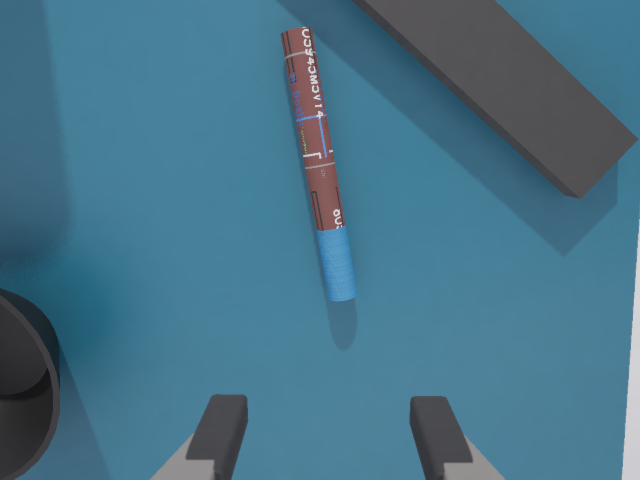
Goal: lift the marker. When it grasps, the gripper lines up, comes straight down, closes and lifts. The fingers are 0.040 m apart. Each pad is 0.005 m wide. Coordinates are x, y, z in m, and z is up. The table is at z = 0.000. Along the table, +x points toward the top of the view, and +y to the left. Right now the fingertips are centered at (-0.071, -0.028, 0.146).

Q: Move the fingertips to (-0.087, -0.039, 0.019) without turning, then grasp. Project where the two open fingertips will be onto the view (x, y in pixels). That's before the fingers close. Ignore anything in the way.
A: (312, 295) and (387, 296)

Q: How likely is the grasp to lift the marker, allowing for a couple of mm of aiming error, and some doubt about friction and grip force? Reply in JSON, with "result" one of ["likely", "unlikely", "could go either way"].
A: {"result": "unlikely"}

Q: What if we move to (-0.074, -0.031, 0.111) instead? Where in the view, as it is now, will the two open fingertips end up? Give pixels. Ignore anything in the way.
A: (277, 353) and (399, 354)

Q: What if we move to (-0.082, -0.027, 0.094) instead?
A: (271, 352) and (379, 353)
